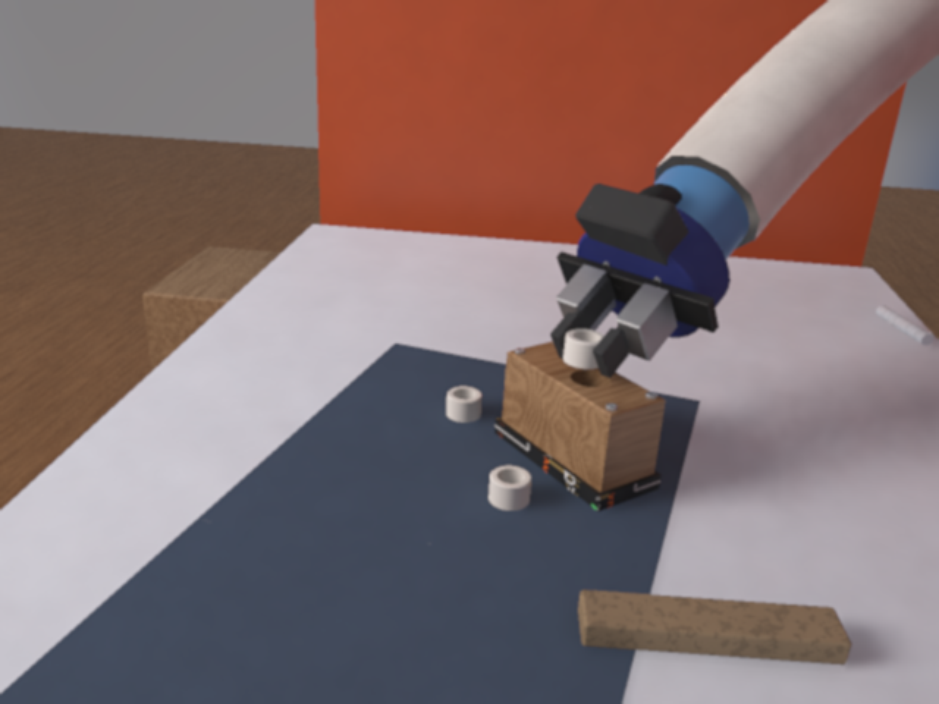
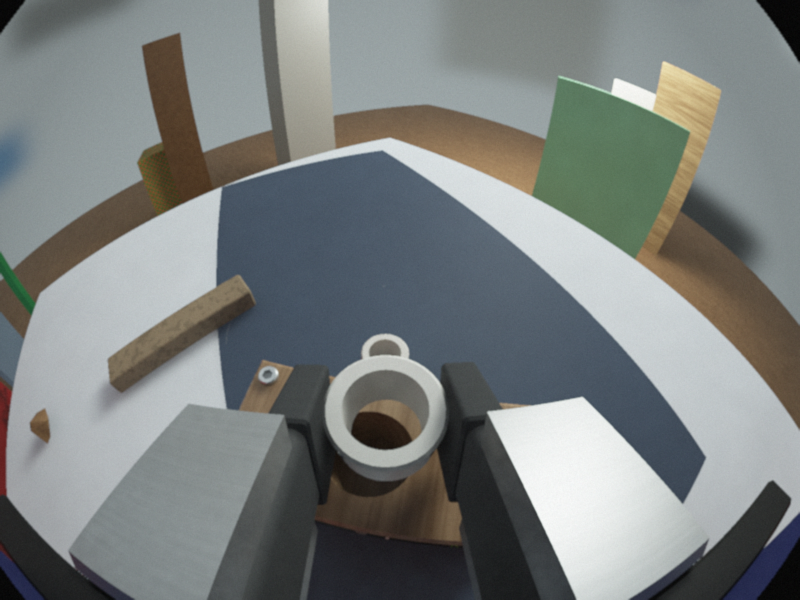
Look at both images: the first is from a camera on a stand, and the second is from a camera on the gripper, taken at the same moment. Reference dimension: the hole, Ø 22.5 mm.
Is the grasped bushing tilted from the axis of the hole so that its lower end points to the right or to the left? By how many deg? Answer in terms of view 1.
Left, 1°
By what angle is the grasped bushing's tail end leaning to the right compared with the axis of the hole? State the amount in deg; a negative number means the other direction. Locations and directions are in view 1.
1
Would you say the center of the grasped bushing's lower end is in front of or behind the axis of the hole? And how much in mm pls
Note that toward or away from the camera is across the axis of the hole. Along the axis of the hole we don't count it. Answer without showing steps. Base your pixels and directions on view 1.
Behind, 0.6 mm
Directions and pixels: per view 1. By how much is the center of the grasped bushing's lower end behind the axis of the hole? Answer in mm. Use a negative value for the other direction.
0.6
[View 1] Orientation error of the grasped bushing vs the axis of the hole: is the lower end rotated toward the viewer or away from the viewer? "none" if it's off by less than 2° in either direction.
none
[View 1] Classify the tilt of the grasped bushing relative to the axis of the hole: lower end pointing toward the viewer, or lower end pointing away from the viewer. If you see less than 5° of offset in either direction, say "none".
none
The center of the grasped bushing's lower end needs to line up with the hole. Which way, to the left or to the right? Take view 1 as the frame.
Right
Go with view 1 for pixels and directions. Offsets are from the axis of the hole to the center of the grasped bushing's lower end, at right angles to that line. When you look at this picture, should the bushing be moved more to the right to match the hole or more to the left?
right
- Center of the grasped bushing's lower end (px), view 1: [583, 360]
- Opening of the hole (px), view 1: [590, 378]
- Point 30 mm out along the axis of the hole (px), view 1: [596, 328]
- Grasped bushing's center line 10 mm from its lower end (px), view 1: [585, 343]
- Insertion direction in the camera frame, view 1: [-0.04, 0.91, 0.42]
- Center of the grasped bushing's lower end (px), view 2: [386, 431]
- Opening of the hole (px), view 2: [368, 452]
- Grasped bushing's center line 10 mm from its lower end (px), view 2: [385, 416]
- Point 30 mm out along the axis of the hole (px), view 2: [356, 405]
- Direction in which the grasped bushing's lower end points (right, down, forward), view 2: [0.00, 0.67, 0.74]
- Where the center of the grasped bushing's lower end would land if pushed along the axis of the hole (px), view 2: [386, 443]
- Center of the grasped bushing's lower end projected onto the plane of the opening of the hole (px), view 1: [581, 377]
